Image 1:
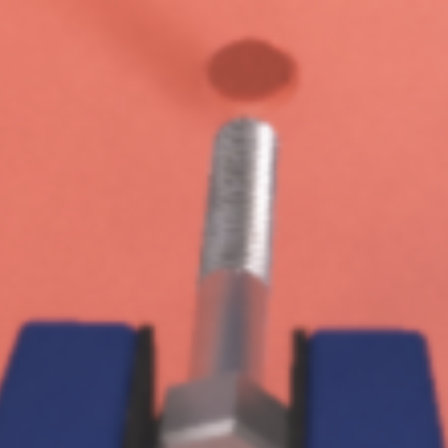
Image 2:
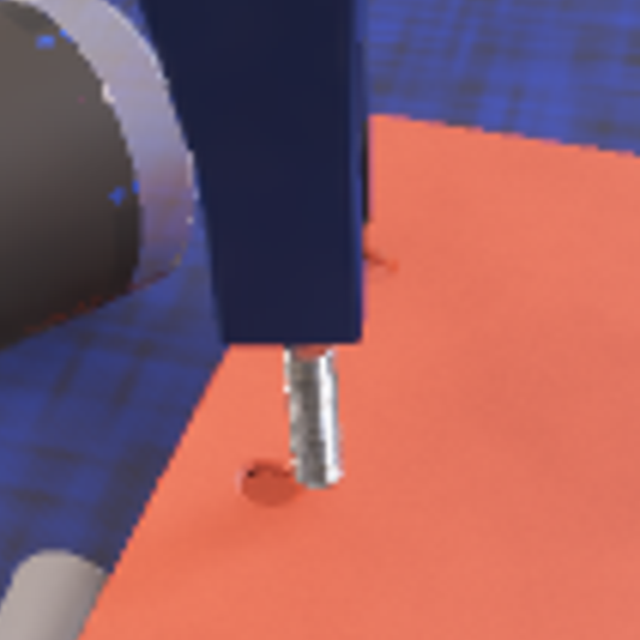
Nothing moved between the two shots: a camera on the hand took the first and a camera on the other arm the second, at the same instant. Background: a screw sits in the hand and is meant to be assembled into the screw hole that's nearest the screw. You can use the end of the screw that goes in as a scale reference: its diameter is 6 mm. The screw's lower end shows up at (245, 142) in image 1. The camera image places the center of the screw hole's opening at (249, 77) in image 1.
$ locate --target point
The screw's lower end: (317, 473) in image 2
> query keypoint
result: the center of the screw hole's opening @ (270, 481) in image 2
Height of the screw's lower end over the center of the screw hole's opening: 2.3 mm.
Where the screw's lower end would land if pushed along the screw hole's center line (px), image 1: (245, 125)
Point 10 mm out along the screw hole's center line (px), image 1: (250, 153)
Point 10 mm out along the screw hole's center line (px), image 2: (274, 419)
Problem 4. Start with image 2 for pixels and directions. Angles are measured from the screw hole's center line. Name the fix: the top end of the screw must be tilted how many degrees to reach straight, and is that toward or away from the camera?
3 degrees away from the camera
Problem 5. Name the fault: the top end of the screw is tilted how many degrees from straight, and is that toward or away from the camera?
3 degrees toward the camera
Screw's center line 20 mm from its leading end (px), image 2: (309, 349)
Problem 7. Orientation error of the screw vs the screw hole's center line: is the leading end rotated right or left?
Right
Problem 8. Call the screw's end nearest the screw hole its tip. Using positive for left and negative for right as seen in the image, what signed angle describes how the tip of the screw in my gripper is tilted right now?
-6°
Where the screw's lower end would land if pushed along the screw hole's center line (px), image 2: (316, 487)
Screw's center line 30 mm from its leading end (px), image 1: (226, 374)
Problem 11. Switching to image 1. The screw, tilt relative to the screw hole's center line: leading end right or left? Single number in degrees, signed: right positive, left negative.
3
